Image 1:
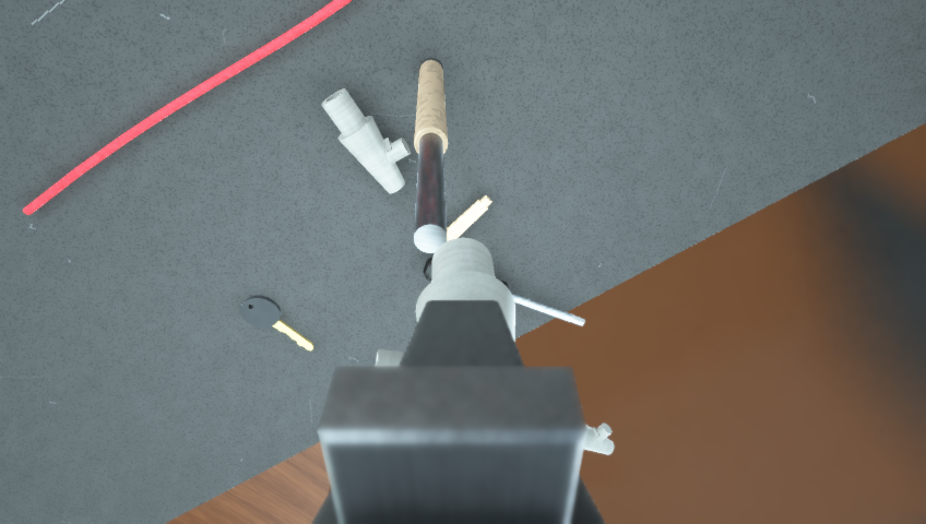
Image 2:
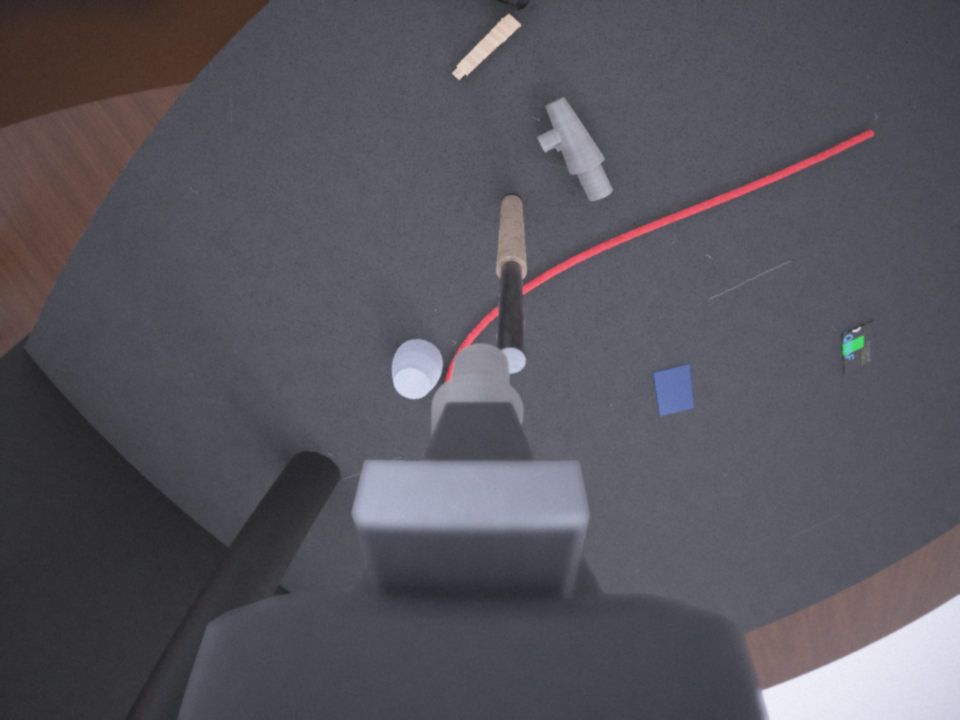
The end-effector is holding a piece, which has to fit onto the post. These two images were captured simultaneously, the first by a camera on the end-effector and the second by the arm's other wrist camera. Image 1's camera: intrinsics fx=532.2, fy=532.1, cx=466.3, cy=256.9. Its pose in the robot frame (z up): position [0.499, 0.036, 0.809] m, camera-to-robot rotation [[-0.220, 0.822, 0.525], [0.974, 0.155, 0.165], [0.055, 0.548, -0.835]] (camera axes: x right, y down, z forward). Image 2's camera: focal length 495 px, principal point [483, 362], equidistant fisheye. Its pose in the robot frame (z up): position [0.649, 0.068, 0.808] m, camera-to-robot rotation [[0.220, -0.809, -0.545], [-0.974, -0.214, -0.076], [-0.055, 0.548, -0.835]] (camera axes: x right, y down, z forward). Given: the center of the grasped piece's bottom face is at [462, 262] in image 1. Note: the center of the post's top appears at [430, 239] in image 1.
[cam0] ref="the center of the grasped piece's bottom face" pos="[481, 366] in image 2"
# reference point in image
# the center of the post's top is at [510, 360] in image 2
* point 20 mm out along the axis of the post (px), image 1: [430, 283]
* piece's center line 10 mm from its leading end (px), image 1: [463, 285]
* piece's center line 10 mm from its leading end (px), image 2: [479, 388]
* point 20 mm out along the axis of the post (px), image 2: [509, 402]
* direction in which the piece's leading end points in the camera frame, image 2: [0.05, -0.54, 0.84]
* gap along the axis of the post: 7.8 mm
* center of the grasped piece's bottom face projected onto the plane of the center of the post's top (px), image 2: [483, 352]
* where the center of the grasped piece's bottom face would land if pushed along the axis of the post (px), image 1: [460, 246]
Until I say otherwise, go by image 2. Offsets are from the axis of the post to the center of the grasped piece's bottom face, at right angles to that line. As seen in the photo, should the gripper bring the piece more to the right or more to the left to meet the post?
It should bring it more to the right.
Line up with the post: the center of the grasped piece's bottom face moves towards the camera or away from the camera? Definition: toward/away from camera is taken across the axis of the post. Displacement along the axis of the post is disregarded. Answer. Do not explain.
away
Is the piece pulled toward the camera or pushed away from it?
pulled
